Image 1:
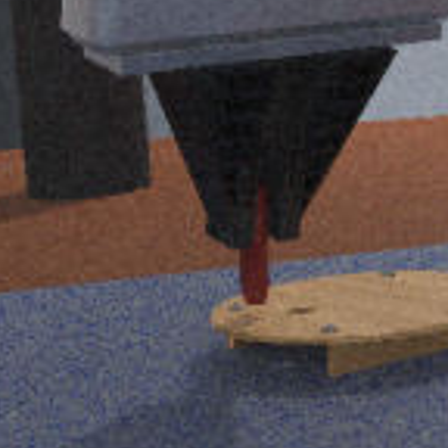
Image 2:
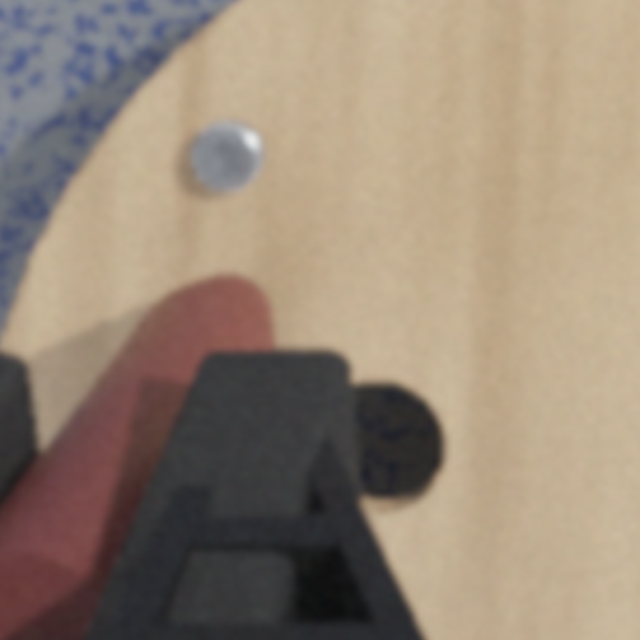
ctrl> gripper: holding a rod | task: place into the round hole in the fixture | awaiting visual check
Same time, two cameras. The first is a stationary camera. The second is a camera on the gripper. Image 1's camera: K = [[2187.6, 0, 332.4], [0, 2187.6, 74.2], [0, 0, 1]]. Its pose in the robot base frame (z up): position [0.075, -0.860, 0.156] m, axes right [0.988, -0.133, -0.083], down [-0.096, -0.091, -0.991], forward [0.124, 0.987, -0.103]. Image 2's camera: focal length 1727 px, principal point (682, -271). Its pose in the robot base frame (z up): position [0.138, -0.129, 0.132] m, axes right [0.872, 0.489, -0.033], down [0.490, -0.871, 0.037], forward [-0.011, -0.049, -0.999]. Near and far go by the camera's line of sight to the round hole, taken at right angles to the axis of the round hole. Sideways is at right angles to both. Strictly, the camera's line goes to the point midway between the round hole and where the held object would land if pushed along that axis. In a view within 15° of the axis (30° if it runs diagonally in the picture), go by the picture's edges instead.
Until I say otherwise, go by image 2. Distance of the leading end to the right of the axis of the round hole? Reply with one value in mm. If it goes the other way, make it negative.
-13.7
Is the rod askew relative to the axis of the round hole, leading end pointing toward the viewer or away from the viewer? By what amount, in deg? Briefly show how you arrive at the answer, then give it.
If it were straight, the rod would be seen about 26° from end-on
It's seen about 27° from end-on
Its tail end leans 27 - 26 = 1° away from the viewer, so its leading end points toward the viewer
Answer: toward, 1 degree
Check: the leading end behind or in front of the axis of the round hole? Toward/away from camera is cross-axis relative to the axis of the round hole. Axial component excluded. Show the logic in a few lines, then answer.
Image 2: leading end at (227, 316), round hole at (378, 446)
Image 1: leading end at (255, 303), round hole at (300, 310)
Let g be the gap along the axis, d the offset away from image 2's camera, and s the offset to the right in image 2
s ≈ -13.7 mm
In image 2 it looks -3.3 mm out along the axis: 0.45 g + 0.89 d + 0.1 s = -3.3
In image 1 it looks 3.5 mm out along the axis: 0.98 g - 0.21 d + 0.01 s = 3.5
Solving: g = 2.9 mm, d = -3.6 mm
Answer: in front
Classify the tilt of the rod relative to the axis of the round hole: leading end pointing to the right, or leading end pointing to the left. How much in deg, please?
left, 3 degrees
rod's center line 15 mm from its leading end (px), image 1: (254, 256)
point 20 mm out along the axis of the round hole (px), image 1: (295, 247)
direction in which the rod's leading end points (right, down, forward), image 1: [0.03, 0.99, 0.12]
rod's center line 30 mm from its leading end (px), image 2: (74, 560)
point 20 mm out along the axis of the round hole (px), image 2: (307, 600)
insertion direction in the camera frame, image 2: [0.03, -0.04, 1.00]
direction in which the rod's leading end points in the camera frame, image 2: [0.00, -0.08, 1.00]
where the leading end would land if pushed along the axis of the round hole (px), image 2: (240, 300)
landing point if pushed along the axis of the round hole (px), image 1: (256, 312)
